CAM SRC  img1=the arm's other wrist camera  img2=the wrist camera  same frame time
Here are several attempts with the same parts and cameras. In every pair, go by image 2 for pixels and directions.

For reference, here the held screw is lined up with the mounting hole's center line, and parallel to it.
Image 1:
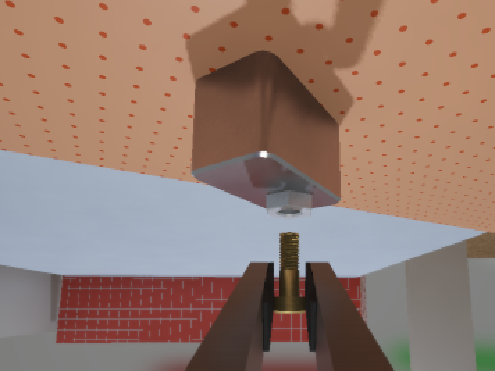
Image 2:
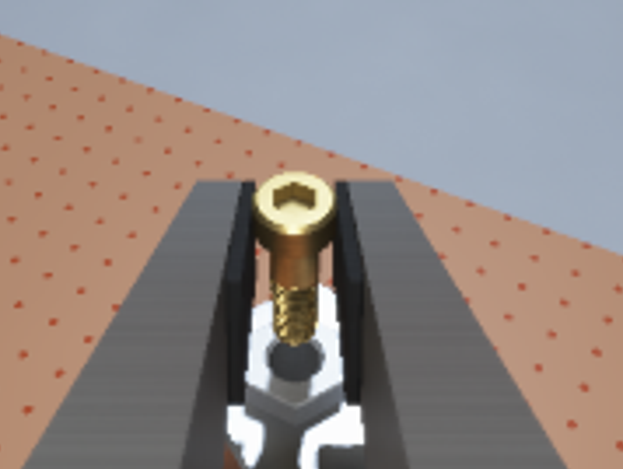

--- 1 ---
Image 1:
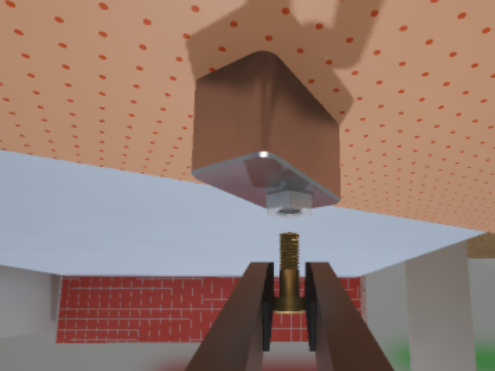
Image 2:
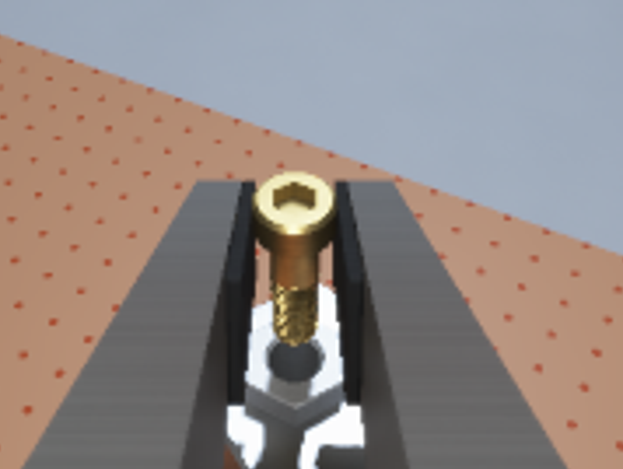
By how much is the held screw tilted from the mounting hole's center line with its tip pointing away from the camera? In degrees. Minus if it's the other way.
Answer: 0
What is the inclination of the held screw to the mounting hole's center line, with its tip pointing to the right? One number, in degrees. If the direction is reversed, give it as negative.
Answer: 0
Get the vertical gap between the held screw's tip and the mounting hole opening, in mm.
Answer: 9 mm
